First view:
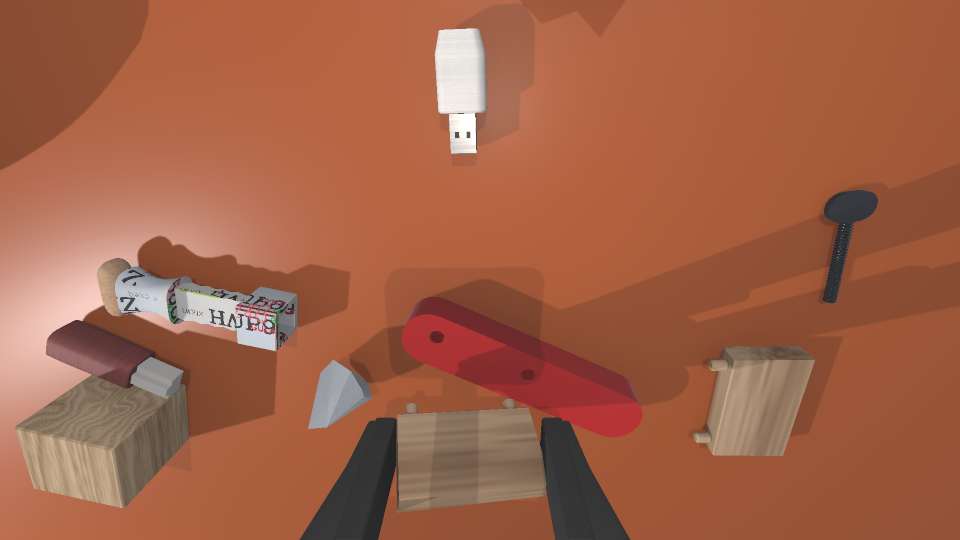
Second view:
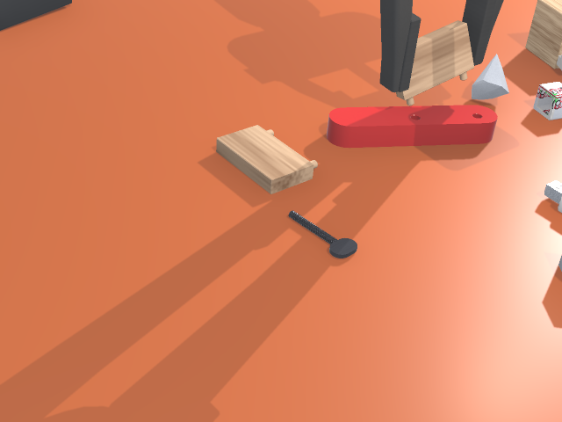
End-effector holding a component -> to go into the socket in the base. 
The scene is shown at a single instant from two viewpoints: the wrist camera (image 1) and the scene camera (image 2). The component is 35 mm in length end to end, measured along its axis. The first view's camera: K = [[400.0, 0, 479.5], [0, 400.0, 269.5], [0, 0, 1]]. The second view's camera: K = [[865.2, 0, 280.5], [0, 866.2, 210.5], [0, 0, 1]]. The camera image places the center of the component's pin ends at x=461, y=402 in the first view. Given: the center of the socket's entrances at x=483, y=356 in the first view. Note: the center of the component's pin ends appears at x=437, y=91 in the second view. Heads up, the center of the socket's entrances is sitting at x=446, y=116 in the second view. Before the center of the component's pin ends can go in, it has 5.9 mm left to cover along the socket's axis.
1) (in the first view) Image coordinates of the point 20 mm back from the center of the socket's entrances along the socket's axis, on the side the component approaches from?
x=479, y=392
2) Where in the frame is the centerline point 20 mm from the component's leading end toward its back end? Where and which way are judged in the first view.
x=469, y=453
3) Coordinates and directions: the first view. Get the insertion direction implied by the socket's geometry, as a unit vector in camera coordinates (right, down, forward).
[0.06, -0.40, 0.91]
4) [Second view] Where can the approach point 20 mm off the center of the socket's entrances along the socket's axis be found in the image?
x=453, y=85
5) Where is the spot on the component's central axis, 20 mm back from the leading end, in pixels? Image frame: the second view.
x=431, y=60
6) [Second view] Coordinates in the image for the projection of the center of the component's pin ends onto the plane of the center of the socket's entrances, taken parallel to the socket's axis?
x=435, y=100
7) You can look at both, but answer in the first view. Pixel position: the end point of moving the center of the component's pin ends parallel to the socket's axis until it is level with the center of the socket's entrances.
x=462, y=392
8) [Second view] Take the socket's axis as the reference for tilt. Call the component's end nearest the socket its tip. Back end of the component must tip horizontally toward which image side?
Right
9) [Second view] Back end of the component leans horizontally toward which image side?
Left
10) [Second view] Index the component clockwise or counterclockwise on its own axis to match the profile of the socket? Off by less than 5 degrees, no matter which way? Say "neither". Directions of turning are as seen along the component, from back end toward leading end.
clockwise
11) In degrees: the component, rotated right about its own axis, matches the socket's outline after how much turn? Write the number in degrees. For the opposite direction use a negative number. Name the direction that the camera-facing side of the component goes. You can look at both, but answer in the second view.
-15
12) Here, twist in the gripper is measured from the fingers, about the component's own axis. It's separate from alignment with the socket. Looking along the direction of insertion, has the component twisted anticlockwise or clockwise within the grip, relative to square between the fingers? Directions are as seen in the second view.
clockwise
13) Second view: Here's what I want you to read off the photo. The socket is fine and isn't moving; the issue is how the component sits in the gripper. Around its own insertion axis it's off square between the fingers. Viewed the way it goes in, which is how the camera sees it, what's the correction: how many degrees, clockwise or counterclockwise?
11 degrees counterclockwise
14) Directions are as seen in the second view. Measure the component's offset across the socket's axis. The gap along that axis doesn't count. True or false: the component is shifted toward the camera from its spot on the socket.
False
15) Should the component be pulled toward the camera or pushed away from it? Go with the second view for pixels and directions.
pulled
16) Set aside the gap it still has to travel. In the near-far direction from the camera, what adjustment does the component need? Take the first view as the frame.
Move it nearer the camera.
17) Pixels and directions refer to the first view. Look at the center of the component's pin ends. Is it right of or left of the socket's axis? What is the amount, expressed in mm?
6.1 mm left
